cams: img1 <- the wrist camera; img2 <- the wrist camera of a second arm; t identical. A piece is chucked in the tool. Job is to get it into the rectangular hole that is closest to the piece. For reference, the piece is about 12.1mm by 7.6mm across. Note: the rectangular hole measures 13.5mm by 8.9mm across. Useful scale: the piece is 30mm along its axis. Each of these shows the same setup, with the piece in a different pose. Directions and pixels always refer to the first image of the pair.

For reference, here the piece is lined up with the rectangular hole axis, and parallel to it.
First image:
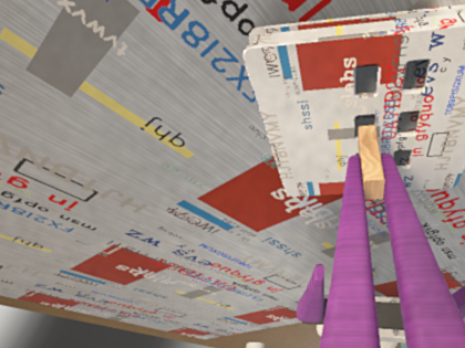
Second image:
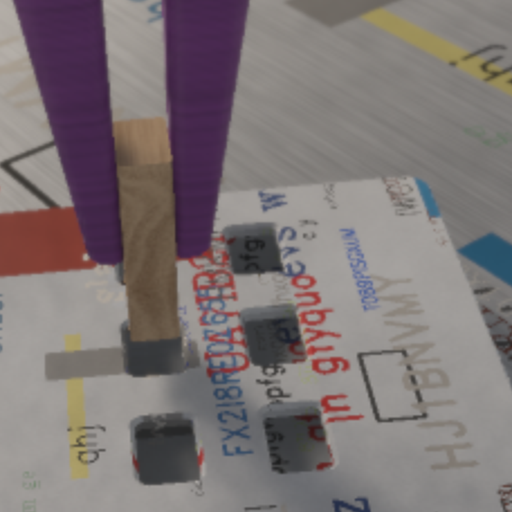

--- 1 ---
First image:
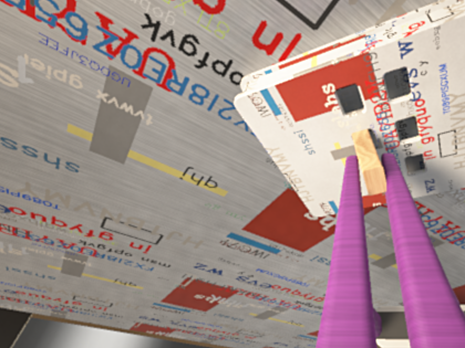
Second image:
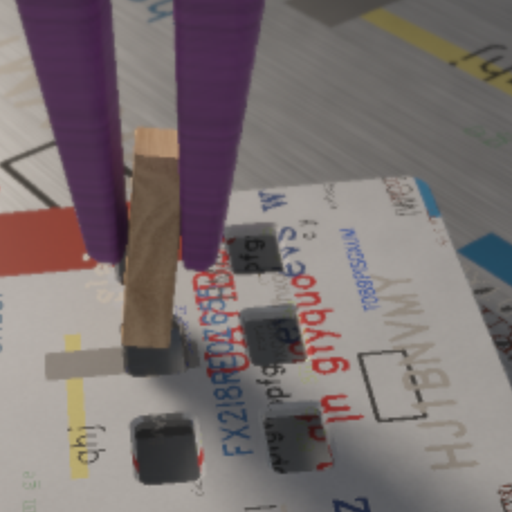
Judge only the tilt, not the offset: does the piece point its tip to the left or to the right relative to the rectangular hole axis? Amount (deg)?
Left, 6°

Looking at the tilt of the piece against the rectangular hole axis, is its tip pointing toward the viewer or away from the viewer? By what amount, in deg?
Away, 12°

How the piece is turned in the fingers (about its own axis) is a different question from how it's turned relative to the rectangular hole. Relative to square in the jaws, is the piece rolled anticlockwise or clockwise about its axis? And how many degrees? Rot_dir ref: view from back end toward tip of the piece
Anticlockwise, 12°

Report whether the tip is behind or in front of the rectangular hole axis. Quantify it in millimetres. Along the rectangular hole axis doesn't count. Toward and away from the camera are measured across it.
In front, 1.8 mm
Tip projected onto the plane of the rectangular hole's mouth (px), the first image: [362, 139]
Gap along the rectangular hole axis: 1.8 mm
